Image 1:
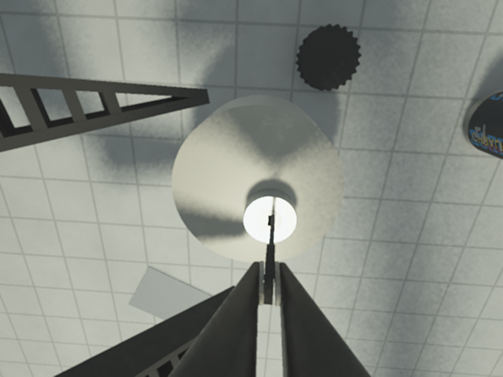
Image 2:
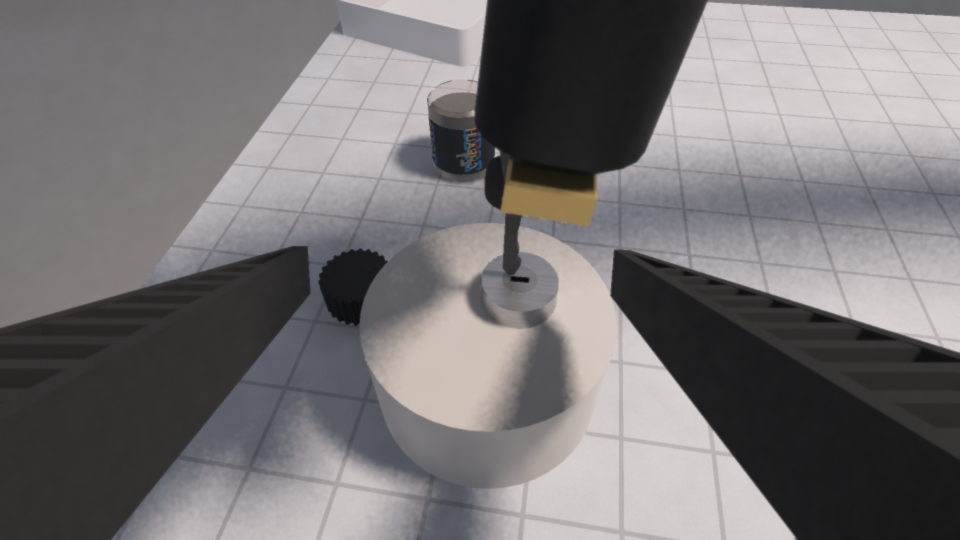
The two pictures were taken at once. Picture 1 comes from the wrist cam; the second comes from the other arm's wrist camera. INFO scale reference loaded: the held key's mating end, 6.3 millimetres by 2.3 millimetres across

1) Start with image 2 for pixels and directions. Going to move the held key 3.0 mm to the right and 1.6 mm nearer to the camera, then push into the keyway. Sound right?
Not yet. Swing the held key's tail end 3° further from the camera, pivoting on its tip. Then make that move, and slide it straight in.
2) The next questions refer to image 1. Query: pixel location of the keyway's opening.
[270, 220]
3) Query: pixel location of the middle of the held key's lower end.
[273, 217]
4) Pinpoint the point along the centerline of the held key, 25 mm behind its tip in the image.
[271, 247]
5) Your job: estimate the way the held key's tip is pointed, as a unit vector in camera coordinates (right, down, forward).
[0.10, -0.41, 0.91]
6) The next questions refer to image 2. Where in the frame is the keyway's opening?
[519, 279]
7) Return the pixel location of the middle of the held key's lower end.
[511, 272]
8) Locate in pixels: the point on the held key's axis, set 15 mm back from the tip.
[513, 243]
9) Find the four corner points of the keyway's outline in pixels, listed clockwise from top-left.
[510, 275], [529, 277], [529, 283], [510, 281]
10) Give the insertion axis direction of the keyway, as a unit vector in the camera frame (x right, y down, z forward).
[0.01, 0.66, 0.75]
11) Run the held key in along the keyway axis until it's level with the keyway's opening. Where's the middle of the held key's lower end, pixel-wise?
[511, 275]
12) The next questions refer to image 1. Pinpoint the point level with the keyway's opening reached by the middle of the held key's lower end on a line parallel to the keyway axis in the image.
[273, 215]
